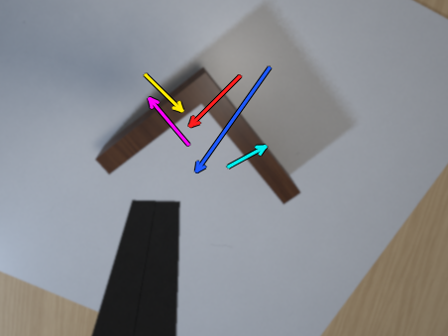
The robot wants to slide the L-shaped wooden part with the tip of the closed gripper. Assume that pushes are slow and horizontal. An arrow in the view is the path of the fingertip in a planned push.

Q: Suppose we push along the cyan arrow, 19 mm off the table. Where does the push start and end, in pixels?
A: From (228, 166) to (265, 146)

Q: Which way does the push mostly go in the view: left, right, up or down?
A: right

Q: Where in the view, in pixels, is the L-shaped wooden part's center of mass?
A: (202, 131)

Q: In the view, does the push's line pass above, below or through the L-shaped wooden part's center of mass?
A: Below it

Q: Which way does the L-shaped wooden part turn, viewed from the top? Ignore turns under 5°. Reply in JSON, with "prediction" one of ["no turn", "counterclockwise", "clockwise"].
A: {"prediction": "counterclockwise"}
